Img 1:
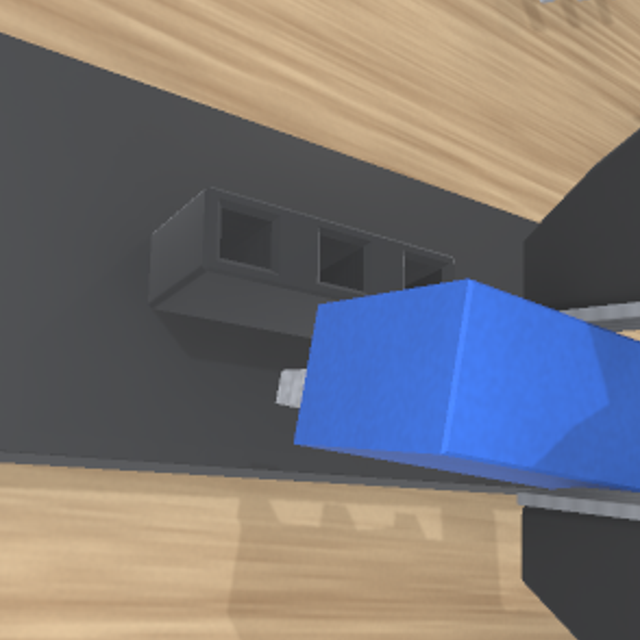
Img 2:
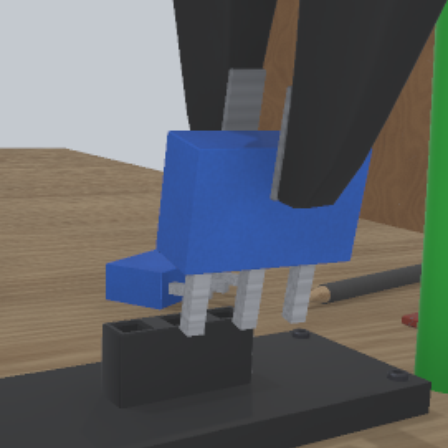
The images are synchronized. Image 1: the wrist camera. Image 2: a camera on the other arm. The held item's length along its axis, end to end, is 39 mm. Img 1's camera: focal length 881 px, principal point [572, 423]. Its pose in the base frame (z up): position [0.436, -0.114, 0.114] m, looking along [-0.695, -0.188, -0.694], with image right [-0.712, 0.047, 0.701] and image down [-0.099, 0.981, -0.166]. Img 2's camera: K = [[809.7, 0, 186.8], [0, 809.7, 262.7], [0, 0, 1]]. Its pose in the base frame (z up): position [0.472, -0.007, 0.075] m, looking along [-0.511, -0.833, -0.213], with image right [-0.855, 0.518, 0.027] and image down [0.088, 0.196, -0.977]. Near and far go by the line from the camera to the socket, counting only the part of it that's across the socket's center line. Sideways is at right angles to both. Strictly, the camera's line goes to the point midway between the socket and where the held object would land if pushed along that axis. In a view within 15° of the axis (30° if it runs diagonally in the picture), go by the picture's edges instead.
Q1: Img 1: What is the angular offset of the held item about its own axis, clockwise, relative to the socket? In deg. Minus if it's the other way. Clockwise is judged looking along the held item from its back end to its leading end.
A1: 4
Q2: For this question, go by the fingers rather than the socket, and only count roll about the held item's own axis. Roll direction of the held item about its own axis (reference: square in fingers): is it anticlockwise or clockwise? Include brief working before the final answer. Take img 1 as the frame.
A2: Across its leading end, its midline runs from [386, 425] to [391, 396]
Square in the fingers, that would run from [388, 426] to [388, 395]
So it's rolled about 11° clockwise
=> Clockwise
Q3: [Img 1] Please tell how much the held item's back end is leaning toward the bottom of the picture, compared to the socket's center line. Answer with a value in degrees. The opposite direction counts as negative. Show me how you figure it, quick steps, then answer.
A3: Leading end at [388, 411]
30 mm back along its center line: [561, 412]
If it were straight, that would be at [565, 355]
The difference has a component of 48.2 px toward the bottom of the picture
At about 10.56 px/mm, that's 48.2 / 10.56 = 4.6 mm
Its back end leans asin(4.6 / 30) = 9° that way, so its leading end points toward the top of the picture
=> 9
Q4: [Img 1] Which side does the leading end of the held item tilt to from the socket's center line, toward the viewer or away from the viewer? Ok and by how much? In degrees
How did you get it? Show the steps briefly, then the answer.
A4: Leading end at [388, 411]
30 mm back along its center line: [561, 412]
If it were straight, that would be at [565, 355]
The difference has a component of 23.3 px toward the viewer
At about 7.54 px/mm, that's 23.3 / 7.54 = 3.1 mm
Its back end leans asin(3.1 / 30) = 6° that way, so its leading end points away from the viewer
=> 6 degrees away
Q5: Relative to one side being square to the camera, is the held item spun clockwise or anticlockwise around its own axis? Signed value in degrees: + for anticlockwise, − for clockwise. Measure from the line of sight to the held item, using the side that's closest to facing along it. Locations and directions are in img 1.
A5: -10
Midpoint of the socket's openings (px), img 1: [345, 262]
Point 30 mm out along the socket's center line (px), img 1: [505, 172]
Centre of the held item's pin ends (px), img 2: [244, 325]
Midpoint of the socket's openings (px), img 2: [180, 319]
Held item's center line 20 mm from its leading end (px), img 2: [258, 233]
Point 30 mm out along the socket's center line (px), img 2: [183, 183]
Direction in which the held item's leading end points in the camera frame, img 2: [-0.11, 0.92, 0.37]
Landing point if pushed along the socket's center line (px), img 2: [243, 339]
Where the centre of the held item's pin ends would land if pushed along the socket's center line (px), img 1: [374, 415]
